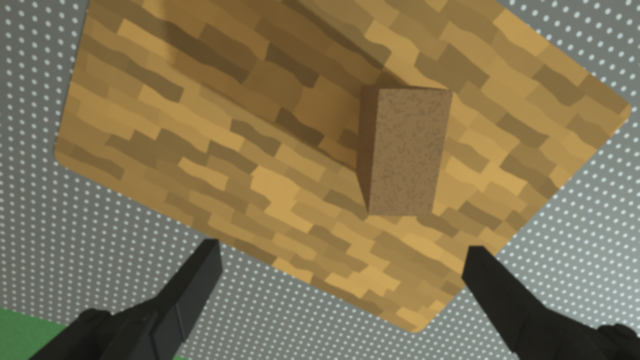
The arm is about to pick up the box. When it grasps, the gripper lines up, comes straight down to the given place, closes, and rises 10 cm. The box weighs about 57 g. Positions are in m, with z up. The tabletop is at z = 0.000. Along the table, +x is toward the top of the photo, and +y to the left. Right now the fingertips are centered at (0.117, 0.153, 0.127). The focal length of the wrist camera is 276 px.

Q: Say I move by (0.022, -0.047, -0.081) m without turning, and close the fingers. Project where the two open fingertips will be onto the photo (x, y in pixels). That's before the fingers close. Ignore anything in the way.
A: (325, 158) and (483, 162)

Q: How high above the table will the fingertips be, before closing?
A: 0.046 m

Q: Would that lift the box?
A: Yes.

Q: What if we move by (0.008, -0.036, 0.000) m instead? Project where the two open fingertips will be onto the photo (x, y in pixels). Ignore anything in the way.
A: (300, 240) and (552, 247)

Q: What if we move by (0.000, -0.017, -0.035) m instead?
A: (271, 218) and (464, 223)

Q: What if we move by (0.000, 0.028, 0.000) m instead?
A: (160, 254) and (402, 261)

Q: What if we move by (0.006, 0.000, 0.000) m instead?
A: (219, 244) and (467, 251)
